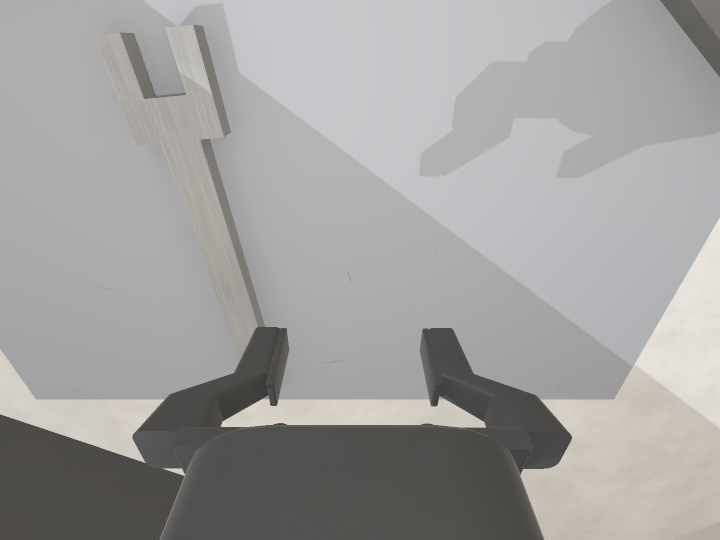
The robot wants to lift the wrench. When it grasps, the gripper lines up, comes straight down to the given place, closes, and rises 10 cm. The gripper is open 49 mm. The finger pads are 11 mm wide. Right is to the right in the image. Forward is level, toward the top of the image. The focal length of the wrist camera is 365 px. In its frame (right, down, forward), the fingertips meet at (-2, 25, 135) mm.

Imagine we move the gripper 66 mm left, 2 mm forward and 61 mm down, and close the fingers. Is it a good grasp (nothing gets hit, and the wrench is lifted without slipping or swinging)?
Yes.
